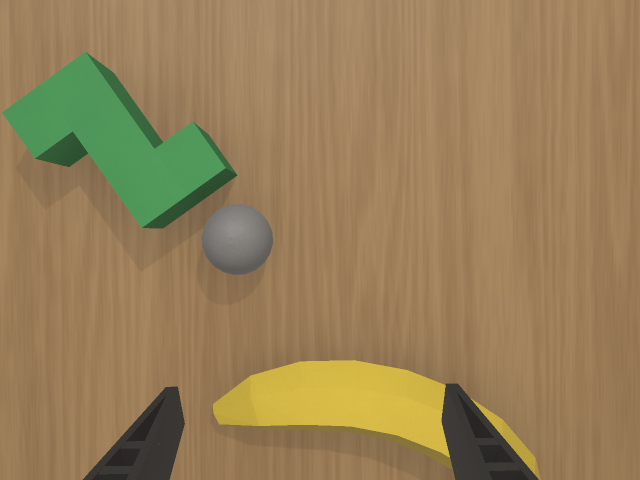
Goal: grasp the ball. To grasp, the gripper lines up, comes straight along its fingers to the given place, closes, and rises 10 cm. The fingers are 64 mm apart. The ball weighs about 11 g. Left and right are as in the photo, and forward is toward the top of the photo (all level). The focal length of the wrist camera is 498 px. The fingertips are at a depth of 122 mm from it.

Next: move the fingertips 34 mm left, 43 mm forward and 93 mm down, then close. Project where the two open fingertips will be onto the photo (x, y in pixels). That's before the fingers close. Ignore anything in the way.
[165, 230] and [313, 228]

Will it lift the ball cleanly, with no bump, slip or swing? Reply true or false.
false

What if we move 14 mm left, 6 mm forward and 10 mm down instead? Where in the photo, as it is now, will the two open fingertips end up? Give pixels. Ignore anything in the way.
[141, 368] and [382, 365]
